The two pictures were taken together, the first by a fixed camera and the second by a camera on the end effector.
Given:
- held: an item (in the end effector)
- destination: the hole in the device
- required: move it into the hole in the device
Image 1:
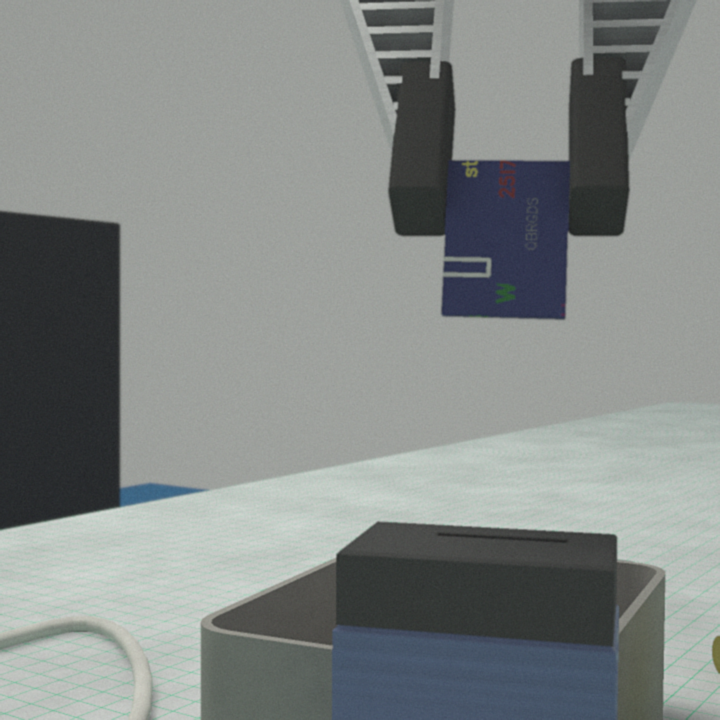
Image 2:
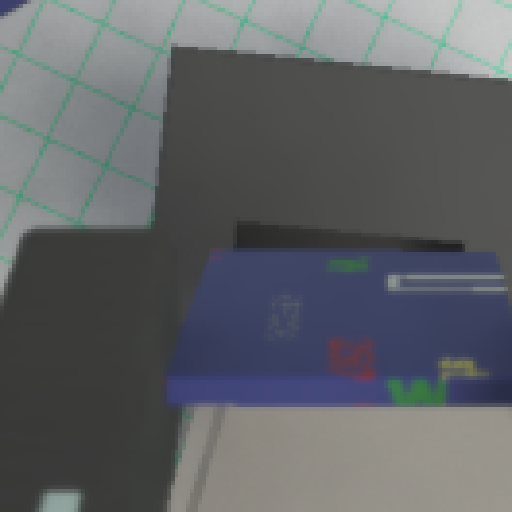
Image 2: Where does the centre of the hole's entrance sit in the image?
(348, 248)
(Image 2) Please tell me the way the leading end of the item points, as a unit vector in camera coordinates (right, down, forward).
[-0.02, -0.18, 0.98]
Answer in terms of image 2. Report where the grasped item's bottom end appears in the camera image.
(354, 262)
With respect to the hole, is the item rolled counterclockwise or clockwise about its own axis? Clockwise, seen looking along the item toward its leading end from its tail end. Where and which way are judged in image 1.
Counterclockwise
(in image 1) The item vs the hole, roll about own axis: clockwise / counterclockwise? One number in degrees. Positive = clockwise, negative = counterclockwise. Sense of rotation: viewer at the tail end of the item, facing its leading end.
-5.2
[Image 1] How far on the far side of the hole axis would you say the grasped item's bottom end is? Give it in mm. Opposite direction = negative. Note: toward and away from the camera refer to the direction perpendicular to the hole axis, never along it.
+0.1
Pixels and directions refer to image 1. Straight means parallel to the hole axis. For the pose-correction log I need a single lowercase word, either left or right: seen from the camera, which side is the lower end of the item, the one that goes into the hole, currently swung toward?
left
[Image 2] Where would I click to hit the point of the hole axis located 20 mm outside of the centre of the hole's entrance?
(350, 253)
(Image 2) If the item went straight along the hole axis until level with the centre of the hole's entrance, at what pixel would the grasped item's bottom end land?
(350, 249)
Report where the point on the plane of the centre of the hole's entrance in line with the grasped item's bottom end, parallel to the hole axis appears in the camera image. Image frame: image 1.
(500, 537)
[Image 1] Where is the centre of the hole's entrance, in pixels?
(501, 537)
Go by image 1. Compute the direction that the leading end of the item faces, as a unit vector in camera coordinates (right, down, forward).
[-0.06, 0.98, -0.19]
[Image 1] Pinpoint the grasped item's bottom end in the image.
(502, 317)
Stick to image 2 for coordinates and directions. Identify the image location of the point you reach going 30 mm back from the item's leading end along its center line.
(348, 382)
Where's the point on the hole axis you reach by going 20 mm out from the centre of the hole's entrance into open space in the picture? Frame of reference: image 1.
(502, 435)
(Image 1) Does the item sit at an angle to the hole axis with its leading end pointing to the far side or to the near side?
Near side
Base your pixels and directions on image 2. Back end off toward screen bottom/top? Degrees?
Toward screen bottom, 13.5°
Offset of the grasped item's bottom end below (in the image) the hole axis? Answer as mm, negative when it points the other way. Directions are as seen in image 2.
+0.1
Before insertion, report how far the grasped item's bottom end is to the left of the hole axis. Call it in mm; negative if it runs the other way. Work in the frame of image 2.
-0.2
